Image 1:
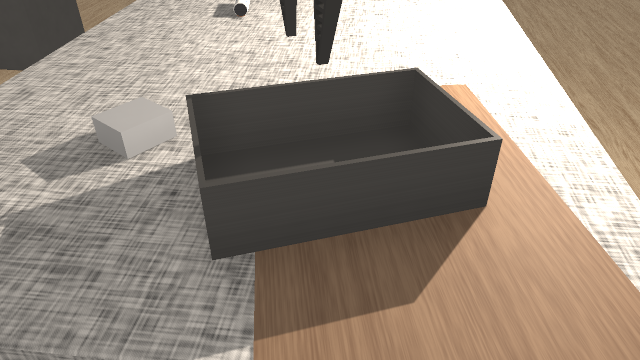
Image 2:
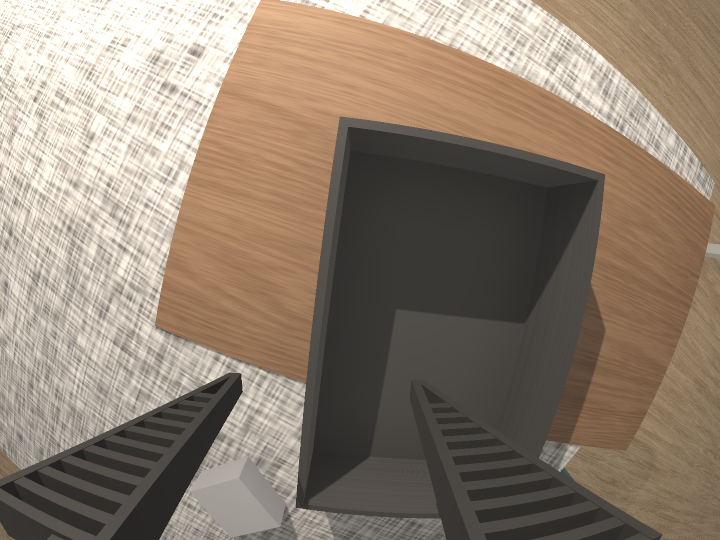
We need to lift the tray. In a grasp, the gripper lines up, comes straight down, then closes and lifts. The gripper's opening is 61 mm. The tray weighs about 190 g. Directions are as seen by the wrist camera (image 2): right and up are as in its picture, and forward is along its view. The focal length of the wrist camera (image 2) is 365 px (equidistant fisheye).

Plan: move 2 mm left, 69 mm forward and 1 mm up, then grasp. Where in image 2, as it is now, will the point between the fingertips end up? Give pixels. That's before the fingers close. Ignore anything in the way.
[332, 345]

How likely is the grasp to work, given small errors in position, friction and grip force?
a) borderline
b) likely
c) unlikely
b

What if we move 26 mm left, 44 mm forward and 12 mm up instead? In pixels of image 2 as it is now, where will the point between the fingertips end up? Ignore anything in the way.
[279, 332]

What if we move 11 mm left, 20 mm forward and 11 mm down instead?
[303, 396]

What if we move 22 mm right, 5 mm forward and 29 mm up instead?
[387, 306]

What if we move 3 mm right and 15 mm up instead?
[333, 346]

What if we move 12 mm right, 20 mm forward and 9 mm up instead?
[358, 351]

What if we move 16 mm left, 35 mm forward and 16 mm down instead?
[297, 395]

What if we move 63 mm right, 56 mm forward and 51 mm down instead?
[452, 439]

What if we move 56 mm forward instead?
[335, 353]
